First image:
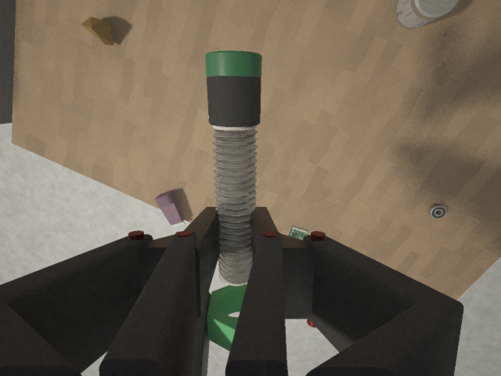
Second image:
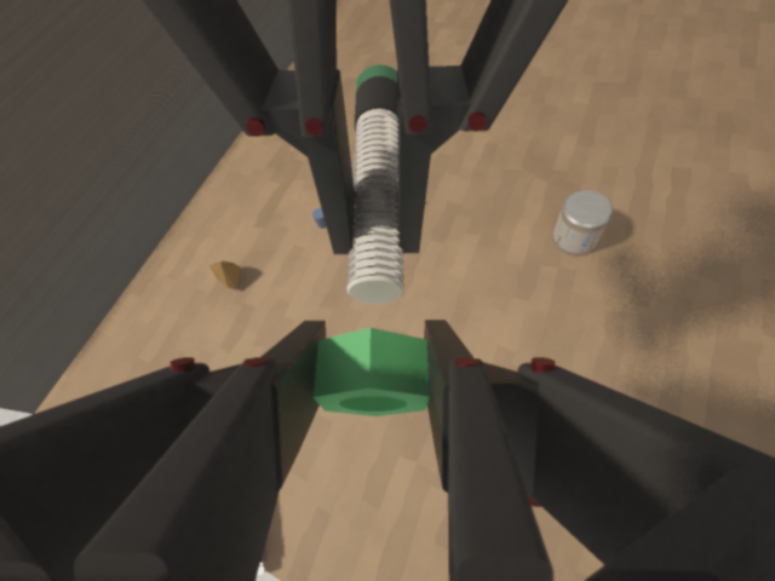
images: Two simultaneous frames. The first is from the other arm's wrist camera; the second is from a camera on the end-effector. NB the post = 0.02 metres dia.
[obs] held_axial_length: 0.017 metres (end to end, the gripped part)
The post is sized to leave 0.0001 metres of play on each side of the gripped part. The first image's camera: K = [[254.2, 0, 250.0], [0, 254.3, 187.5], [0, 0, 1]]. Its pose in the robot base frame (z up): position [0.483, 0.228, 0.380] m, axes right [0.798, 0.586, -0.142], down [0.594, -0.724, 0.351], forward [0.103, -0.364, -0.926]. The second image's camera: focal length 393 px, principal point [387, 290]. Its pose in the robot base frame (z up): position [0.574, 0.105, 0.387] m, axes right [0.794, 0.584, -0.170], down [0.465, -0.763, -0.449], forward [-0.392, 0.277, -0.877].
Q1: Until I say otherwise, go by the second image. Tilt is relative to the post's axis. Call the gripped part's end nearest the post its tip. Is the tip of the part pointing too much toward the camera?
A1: No

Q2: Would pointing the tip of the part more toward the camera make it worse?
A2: No
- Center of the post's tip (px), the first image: [237, 273]
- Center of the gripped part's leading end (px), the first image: [237, 302]
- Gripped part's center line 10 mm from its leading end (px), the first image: [237, 316]
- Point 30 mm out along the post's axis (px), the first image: [237, 315]
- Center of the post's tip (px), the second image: [375, 292]
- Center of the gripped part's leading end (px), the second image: [374, 350]
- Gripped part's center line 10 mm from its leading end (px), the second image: [373, 381]
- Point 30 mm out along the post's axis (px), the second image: [373, 380]
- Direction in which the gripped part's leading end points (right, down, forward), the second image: [0.00, -0.88, 0.48]
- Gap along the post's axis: 20.3 mm
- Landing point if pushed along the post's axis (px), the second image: [375, 292]
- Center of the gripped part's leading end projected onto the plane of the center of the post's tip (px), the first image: [236, 273]
